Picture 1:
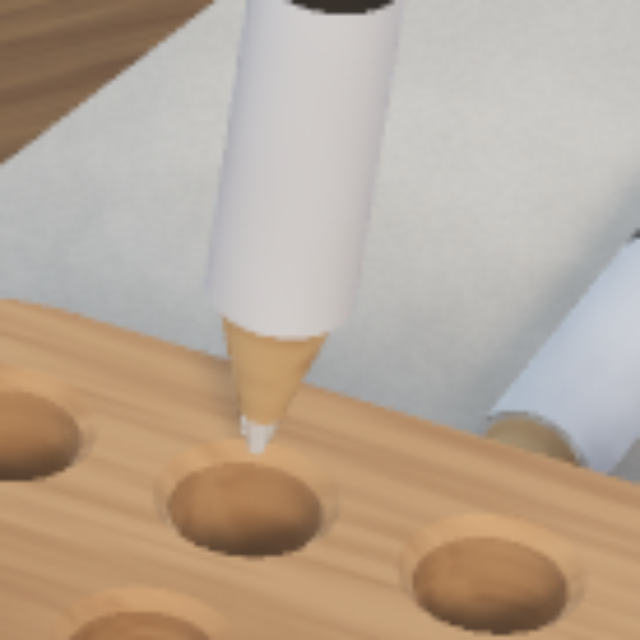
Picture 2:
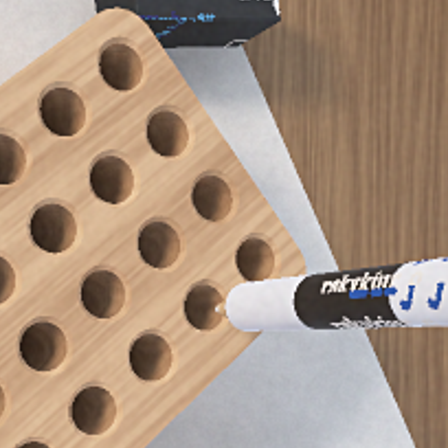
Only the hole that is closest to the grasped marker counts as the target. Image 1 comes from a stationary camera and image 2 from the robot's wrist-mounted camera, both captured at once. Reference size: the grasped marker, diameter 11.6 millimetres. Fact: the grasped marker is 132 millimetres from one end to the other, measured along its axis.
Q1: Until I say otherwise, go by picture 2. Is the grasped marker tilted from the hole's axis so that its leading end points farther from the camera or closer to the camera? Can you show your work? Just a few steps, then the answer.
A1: Leading end at (217, 309)
50 mm back along its center line: (328, 300)
If it were straight, that would be at (339, 294)
The difference has a component of 11.4 px closer to the camera
At about 3.97 px/mm, that's 11.4 / 3.97 = 2.9 mm
Its tail end leans asin(2.9 / 50) = 3° that way, so its leading end points farther from the camera
Answer: farther
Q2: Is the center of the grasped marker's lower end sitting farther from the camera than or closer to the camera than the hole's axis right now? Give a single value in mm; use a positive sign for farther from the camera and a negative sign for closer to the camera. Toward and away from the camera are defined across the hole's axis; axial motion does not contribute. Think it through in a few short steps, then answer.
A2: Picture 2: leading end at (217, 309), hole at (207, 307)
Picture 1: leading end at (255, 449), hole at (246, 497)
Let g be the gap along the axis, d the offset away from picture 2's camera, and s the offset downward in picture 2
s ≈ 0.8 mm
In picture 2 it looks 2.4 mm out along the axis: 0.5 g + 0.87 d = 2.4
In picture 1 it looks 3.7 mm out along the axis: 0.79 g + 0.48 d + 0.38 s = 3.7
Solving: g = 4.0 mm, d = 0.4 mm
Answer: 0.4
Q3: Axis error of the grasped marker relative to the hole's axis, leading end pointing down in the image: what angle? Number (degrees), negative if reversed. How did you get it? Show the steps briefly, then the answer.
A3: Leading end at (217, 309)
50 mm back along its center line: (328, 300)
If it were straight, that would be at (339, 294)
The difference has a component of 5.2 px down in the image
At about 4.87 px/mm, that's 5.2 / 4.87 = 1.1 mm
Its tail end leans asin(1.1 / 50) = 1° that way, so its leading end points up in the image
Answer: -1
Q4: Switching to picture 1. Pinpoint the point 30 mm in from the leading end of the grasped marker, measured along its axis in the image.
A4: (304, 138)
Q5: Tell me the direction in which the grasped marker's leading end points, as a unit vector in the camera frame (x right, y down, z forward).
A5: [-0.14, 0.80, 0.59]
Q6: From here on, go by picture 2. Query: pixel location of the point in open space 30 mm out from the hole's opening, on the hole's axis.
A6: (272, 298)
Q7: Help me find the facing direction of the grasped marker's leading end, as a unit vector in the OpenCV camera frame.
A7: [-0.36, 0.00, 0.93]
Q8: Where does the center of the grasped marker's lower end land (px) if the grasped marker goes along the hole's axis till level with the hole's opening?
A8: (209, 310)
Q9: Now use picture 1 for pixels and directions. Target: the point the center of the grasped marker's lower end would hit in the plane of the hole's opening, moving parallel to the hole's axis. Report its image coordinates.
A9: (251, 491)
